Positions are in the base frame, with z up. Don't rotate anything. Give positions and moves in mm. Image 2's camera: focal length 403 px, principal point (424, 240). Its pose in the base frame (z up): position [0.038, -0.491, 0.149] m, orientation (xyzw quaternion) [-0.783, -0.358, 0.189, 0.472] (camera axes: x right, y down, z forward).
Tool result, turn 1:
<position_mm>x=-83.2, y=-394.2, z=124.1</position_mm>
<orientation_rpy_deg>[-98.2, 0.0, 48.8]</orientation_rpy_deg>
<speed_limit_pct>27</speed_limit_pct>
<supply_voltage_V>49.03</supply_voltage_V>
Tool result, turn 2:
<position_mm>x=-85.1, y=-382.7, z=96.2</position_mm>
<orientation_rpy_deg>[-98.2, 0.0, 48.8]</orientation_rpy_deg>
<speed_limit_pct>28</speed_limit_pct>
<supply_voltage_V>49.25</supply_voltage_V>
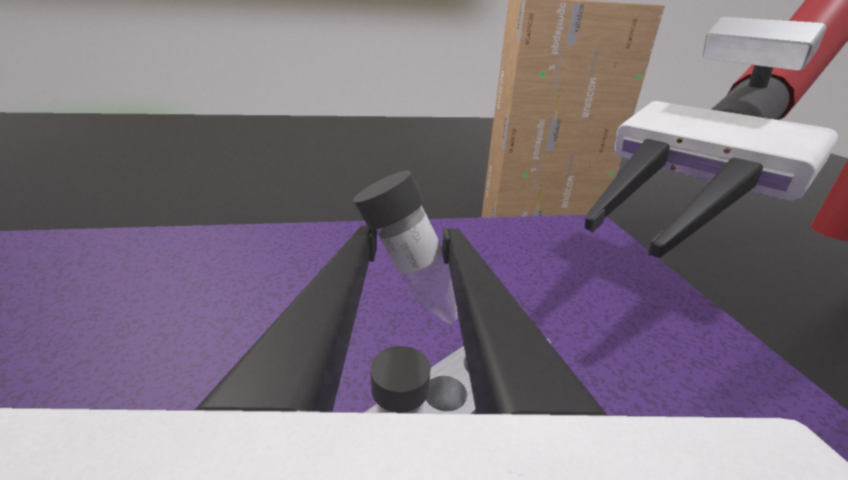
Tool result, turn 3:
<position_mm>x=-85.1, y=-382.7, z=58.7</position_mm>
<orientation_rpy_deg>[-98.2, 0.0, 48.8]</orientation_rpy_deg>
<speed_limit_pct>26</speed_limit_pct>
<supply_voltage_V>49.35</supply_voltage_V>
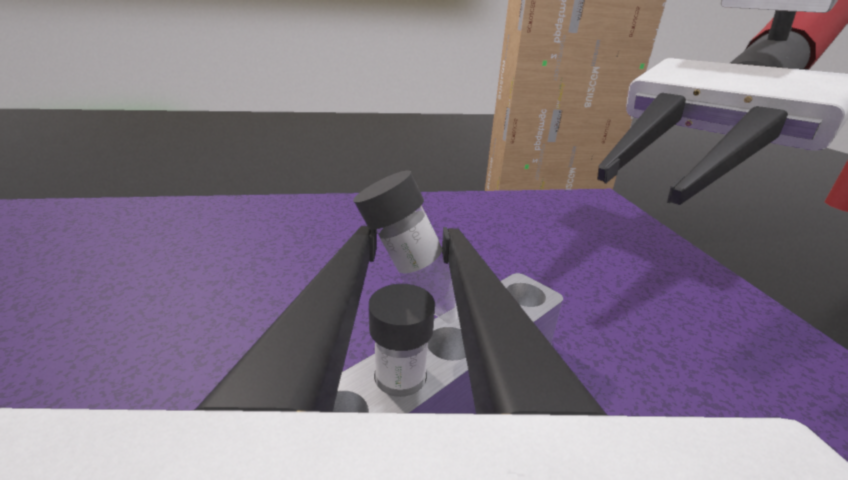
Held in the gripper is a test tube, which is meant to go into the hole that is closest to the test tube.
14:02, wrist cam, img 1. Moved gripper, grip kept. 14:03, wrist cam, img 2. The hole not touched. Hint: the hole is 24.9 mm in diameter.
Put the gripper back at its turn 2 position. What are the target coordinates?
x=-85.1, y=-382.7, z=96.2
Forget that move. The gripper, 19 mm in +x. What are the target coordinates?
x=-66.1, y=-382.7, z=58.7
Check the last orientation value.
[-98.2, 0.0, 48.8]
